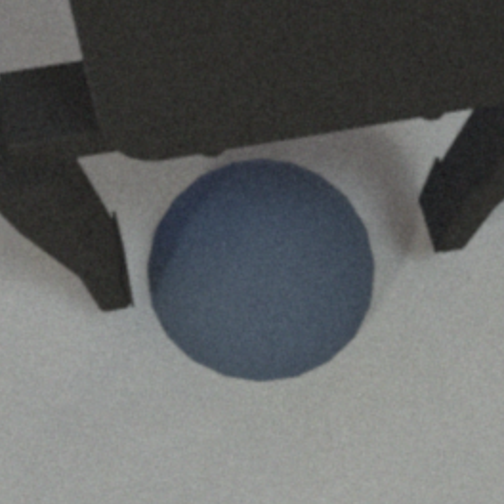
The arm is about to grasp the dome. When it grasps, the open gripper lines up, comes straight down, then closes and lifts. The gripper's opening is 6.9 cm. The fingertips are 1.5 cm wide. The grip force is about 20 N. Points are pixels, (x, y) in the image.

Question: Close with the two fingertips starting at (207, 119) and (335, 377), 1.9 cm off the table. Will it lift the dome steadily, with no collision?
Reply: No
